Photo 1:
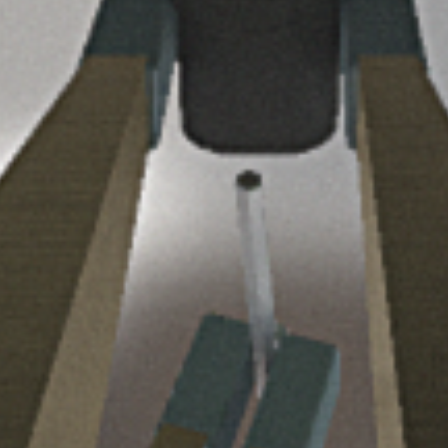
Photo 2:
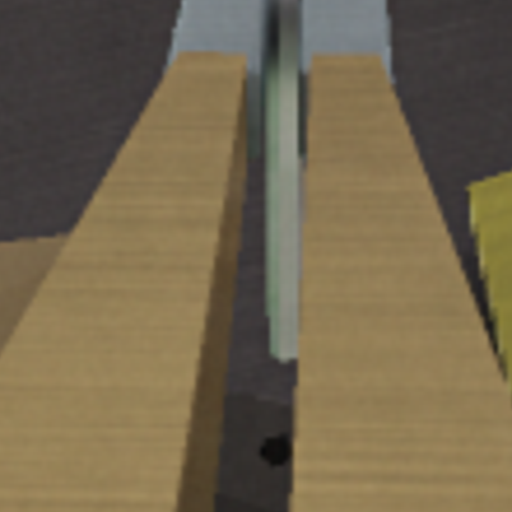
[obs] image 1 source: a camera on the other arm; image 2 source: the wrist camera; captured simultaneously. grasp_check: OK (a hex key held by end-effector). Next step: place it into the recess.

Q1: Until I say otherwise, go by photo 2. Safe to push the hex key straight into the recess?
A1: Not yet. Tilt the hex key's rear end 9° towards the camera, pivoting on its leading end. Move the hex key 1.0 mm left and 3.2 mm towards the camera. Then guide it straight in.
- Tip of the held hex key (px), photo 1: (248, 179)
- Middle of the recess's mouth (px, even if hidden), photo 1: (244, 126)
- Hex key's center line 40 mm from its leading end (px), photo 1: (267, 365)
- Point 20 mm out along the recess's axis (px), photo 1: (247, 250)
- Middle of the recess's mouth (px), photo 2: (277, 449)
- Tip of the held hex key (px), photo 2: (286, 350)
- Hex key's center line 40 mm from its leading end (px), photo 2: (286, 20)
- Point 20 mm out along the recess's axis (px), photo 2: (276, 313)
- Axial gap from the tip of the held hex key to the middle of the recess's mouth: 11.2 mm
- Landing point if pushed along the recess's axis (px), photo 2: (286, 424)
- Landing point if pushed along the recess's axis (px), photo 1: (246, 109)
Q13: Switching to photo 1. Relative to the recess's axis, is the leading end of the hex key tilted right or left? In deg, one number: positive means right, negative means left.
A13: -3
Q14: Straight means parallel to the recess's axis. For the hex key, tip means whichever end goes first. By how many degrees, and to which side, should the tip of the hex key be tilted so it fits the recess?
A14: 3° to the right
